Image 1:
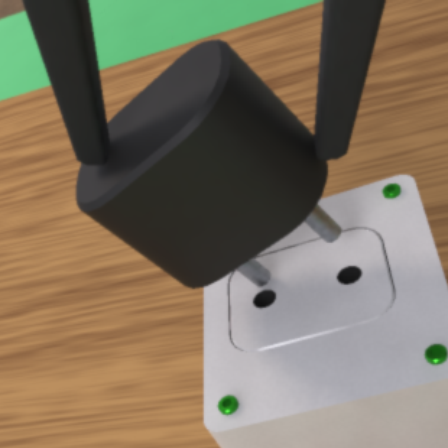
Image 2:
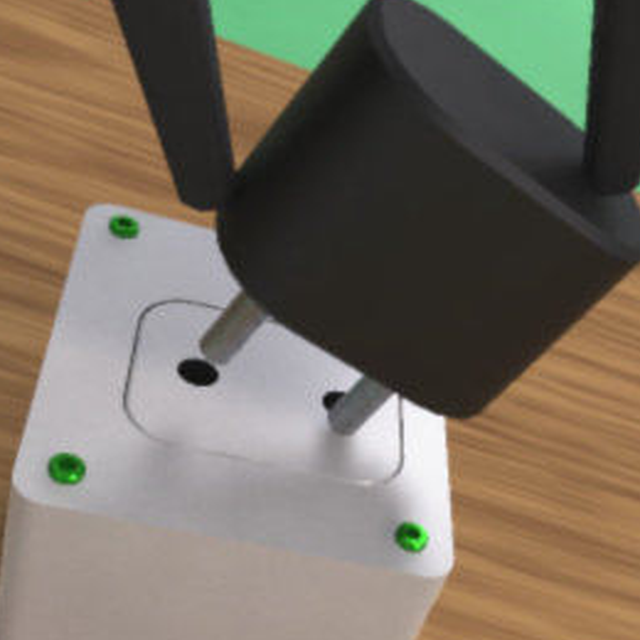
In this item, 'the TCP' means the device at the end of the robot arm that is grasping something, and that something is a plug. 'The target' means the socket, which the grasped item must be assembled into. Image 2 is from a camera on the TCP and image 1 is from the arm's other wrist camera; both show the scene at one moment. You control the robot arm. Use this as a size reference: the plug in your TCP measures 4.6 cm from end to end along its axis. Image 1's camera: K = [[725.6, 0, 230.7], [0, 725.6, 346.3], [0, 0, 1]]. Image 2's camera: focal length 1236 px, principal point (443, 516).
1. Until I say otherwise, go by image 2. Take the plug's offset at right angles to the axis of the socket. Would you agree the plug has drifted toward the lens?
Yes

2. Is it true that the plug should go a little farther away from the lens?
Yes

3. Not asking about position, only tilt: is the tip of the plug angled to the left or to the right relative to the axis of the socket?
Left

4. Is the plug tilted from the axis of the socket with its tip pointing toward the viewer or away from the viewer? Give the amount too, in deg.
Toward, 5 deg

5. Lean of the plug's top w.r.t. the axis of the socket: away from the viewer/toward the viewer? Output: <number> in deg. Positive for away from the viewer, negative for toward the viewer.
5
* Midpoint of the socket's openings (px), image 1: (306, 287)
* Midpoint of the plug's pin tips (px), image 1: (298, 258)
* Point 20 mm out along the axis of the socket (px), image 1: (277, 219)
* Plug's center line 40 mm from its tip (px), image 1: (165, 142)
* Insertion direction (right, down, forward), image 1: [0.35, 0.61, 0.71]
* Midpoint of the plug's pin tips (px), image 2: (277, 390)
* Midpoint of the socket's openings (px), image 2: (271, 388)
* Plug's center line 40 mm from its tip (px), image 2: (487, 160)
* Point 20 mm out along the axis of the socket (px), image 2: (309, 265)
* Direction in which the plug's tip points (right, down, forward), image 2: [-0.64, 0.57, 0.52]
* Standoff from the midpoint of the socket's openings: 4 mm
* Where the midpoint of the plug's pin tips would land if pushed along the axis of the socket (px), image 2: (269, 414)
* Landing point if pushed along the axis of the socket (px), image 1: (303, 271)
